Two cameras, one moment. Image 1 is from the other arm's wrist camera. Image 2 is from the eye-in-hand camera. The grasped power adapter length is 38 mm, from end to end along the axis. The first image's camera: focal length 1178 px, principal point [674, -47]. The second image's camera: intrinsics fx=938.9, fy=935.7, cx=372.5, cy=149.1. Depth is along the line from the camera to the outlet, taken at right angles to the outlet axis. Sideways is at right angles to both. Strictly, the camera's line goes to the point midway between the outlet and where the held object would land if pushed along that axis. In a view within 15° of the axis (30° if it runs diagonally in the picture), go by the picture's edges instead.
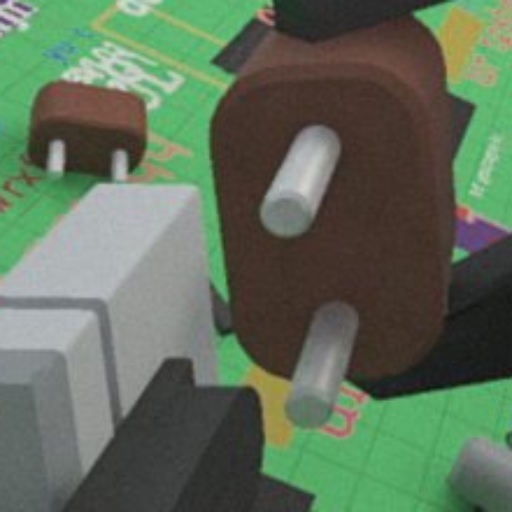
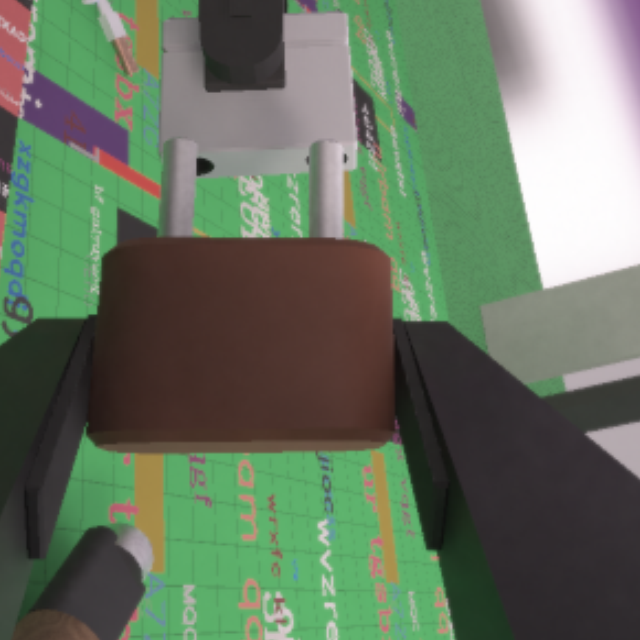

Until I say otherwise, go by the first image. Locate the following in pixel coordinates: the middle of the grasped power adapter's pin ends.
[297, 315]
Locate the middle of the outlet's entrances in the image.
[165, 328]
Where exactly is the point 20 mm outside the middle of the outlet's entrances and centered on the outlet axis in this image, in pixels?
[246, 212]
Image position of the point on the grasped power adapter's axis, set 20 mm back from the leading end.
[335, 214]
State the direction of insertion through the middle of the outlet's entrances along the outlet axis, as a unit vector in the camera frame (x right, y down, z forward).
[0.00, 0.28, -0.96]
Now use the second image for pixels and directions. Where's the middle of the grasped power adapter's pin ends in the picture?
[253, 142]
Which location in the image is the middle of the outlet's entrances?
[260, 163]
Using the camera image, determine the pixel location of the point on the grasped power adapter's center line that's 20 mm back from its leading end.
[249, 292]
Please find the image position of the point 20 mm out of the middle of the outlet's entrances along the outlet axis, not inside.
[263, 296]
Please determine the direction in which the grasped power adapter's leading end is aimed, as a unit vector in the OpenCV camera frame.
[-0.02, -0.93, 0.36]
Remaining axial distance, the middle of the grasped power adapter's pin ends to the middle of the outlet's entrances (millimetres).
2.3 mm
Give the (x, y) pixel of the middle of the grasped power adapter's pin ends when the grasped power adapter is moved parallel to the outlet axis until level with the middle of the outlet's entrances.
[253, 127]
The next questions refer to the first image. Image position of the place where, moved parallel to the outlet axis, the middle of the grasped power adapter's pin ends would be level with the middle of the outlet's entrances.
[288, 331]
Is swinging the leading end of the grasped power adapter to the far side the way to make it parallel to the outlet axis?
Yes
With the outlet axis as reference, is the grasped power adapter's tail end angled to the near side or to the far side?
Far side
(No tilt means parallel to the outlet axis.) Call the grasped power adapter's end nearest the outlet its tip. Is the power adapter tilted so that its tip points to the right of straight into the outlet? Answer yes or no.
yes
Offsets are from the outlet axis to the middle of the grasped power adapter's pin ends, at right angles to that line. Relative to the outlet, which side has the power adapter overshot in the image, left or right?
Right
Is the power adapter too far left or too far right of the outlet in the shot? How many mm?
Right, 9.0 mm
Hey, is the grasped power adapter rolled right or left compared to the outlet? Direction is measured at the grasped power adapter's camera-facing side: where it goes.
Left
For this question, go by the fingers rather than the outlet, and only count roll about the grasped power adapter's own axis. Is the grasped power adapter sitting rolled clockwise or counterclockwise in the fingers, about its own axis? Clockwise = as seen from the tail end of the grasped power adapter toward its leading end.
Counterclockwise
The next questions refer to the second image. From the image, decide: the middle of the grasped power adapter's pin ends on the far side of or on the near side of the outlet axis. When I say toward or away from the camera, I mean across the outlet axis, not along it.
Near side
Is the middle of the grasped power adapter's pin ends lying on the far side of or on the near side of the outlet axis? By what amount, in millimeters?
Near side, 10.5 mm
